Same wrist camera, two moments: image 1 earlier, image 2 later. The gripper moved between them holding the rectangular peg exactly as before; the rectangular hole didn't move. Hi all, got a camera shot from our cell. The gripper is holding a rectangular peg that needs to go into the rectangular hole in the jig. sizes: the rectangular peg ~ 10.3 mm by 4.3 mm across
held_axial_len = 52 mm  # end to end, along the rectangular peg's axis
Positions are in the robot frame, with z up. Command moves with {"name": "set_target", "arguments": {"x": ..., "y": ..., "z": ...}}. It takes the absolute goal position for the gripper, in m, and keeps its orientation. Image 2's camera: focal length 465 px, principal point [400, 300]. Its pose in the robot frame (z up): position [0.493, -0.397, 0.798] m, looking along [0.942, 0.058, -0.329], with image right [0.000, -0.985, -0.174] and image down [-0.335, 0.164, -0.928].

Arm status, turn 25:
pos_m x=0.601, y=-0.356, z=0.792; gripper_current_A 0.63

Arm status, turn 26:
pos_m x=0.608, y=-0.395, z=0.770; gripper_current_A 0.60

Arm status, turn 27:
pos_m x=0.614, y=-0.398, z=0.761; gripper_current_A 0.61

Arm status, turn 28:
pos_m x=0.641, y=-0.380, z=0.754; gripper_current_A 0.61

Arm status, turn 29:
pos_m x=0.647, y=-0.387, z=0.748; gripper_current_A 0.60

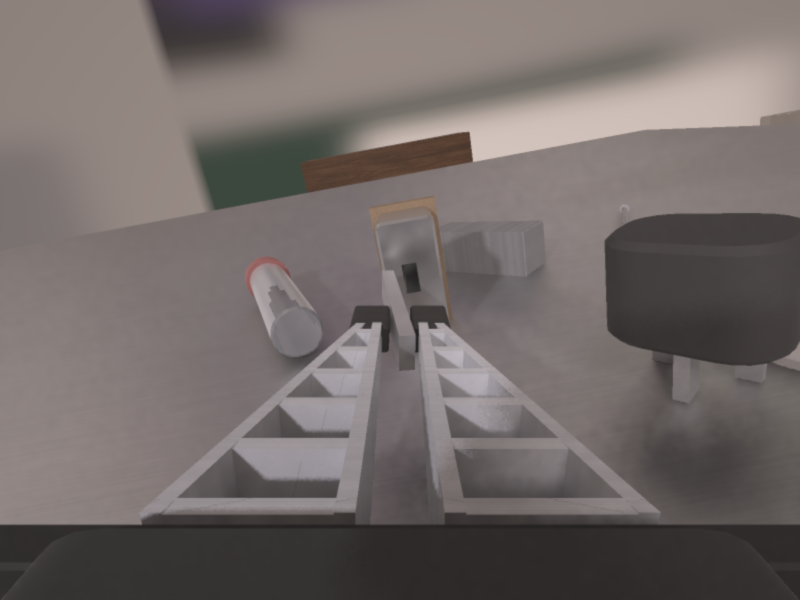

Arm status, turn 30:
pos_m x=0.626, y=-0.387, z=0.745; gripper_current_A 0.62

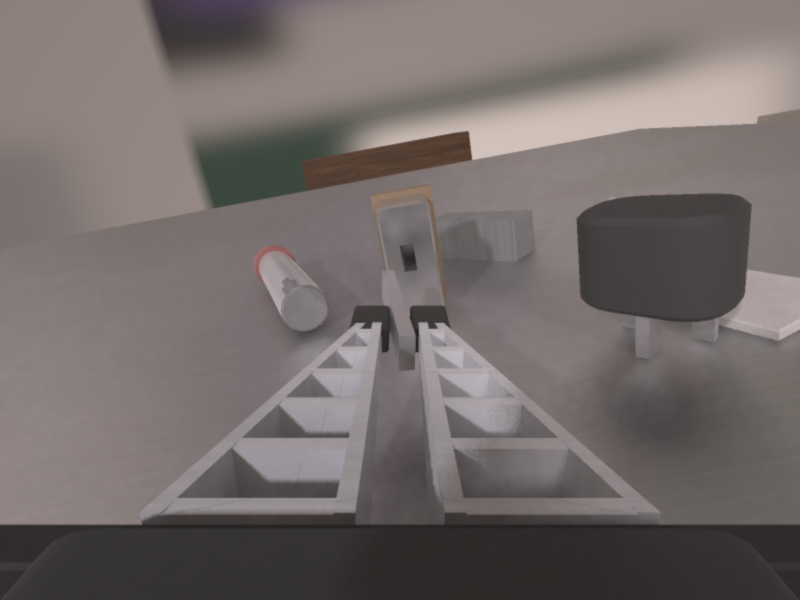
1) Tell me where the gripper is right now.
x=0.626, y=-0.387, z=0.745
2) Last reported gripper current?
0.62 A
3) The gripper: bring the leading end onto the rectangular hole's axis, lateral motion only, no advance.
{"name": "set_target", "arguments": {"x": 0.626, "y": -0.395, "z": 0.745}}
